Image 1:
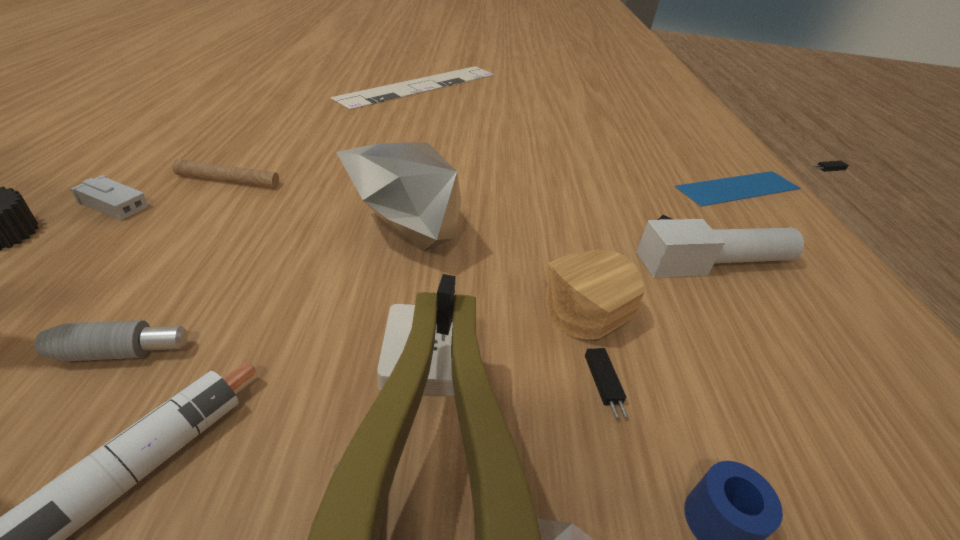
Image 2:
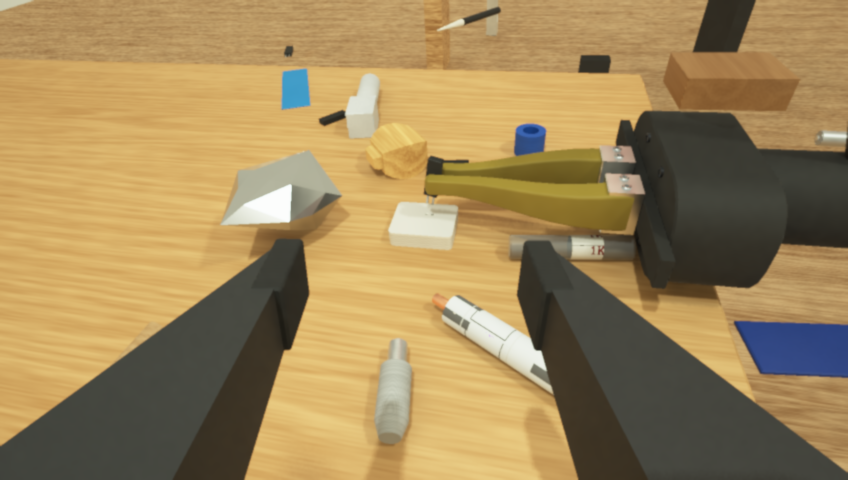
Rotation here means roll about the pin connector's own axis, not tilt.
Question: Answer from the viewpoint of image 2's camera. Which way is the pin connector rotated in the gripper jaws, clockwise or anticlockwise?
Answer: clockwise
